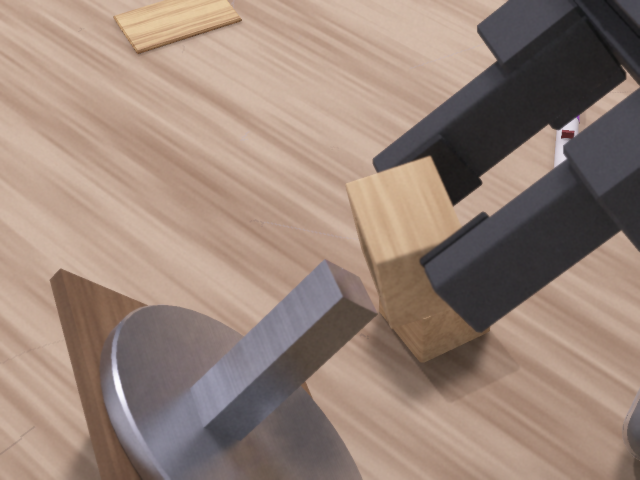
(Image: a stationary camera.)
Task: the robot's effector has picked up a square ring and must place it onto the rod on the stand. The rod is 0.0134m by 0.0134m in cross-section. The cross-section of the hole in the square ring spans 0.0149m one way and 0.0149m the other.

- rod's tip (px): (351, 286)
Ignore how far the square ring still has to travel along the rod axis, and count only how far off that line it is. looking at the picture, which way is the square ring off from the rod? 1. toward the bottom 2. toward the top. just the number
2
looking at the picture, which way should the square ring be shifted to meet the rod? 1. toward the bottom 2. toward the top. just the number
1
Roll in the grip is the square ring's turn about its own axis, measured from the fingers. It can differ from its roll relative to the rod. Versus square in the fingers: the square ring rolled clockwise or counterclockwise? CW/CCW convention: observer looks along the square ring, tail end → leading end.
counterclockwise
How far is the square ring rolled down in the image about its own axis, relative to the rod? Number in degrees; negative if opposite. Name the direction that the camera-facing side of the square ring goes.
3
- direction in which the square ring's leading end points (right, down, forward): [-0.95, 0.31, -0.02]
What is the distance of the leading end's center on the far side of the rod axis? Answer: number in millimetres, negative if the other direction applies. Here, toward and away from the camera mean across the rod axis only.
-6.1
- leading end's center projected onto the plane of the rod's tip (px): (338, 285)
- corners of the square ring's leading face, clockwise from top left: (344, 181), (375, 266), (391, 331), (361, 248)
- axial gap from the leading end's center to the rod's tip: 10.4 mm
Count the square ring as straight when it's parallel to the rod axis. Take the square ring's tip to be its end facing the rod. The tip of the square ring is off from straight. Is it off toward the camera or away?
toward
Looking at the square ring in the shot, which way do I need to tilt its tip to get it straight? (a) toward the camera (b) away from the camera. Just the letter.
b
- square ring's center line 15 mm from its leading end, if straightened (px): (412, 215)
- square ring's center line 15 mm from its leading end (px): (427, 237)
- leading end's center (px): (368, 256)
